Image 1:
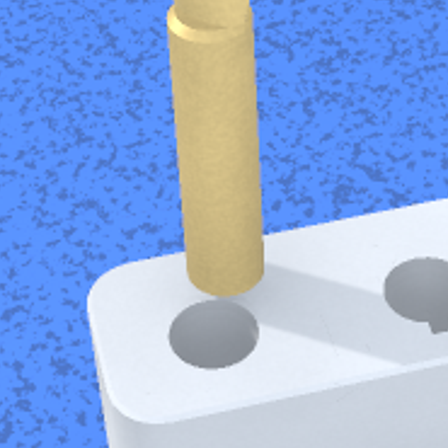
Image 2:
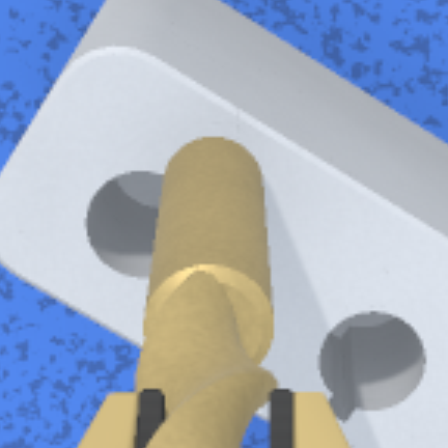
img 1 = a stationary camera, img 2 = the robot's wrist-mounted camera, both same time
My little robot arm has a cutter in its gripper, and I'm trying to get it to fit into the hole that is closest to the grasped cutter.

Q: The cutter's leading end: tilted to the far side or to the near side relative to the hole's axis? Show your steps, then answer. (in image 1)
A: Leading end at [226, 274]
50 mm back along its center line: [209, 13]
If it were straight, that would be at [205, 25]
The difference has a component of 11.6 px to the far side
At about 4.84 px/mm, that's 11.6 / 4.84 = 2.4 mm
Its tail end leans asin(2.4 / 50) = 3° that way, so its leading end points to the near side
=> Near side
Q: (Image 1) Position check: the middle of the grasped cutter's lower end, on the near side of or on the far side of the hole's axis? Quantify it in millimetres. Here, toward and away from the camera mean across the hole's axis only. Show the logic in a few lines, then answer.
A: Image 1: leading end at [226, 274], hole at [213, 333]
Image 2: leading end at [213, 182], hole at [142, 225]
Let g be the gap along the axis, d the offset away from image 1's camera, and s the offset to the right in image 1
s ≈ 2.6 mm
In image 1 it looks 8.8 mm out along the axis: 0.65 g + 0.76 d = 8.8
In image 2 it looks -7.1 mm out along the axis: 0.32 g - 0.86 d + 0.39 s = -7.1
Solving: g = 1.7 mm, d = 10.1 mm
=> Far side, 10.1 mm
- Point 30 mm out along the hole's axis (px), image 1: [200, 193]
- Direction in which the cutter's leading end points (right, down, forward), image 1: [0.04, 0.74, 0.67]
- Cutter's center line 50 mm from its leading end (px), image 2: [208, 328]
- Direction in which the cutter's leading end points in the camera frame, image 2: [-0.08, -0.28, 0.96]
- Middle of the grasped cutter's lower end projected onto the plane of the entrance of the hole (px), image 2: [214, 178]
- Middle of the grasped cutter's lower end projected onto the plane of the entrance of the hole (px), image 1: [226, 282]
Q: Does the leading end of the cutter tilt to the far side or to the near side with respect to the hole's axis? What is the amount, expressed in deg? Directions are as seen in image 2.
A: Far side, 2 degrees
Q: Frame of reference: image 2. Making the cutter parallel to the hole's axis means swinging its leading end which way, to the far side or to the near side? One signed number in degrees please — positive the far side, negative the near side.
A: -2
